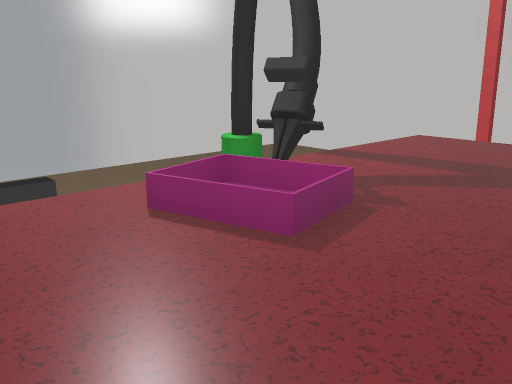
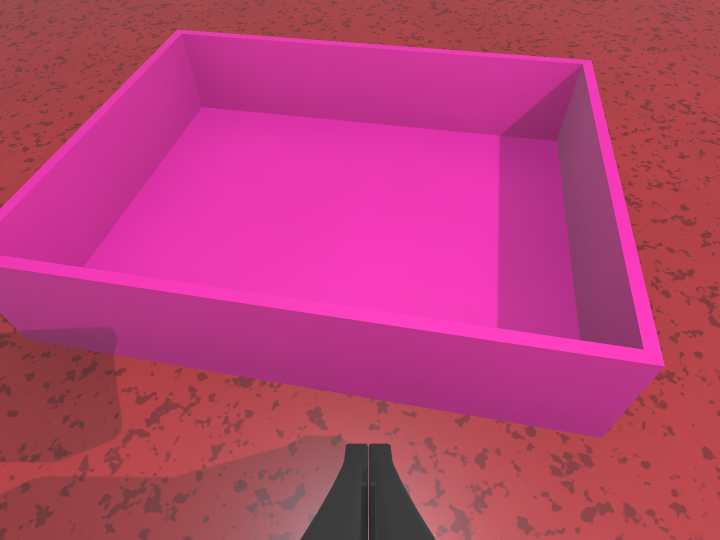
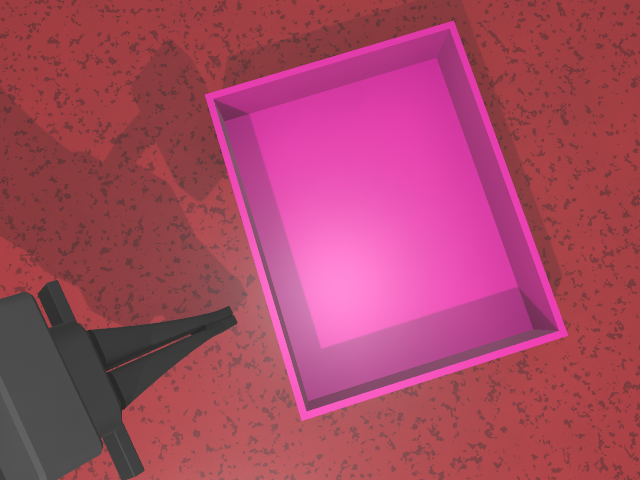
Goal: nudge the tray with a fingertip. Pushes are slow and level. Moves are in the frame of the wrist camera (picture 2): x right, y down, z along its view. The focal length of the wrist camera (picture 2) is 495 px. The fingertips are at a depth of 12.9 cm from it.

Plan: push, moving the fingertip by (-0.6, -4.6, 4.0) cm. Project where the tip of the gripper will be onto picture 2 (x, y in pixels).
(347, 293)

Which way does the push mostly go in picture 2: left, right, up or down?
up

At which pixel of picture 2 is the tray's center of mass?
(339, 200)

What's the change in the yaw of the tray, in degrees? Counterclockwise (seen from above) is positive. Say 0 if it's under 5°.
0

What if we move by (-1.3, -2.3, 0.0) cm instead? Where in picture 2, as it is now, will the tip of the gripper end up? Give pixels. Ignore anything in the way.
(319, 389)

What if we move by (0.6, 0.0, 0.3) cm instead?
(391, 472)

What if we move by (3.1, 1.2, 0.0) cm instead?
(486, 524)

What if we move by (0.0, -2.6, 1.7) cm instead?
(367, 364)
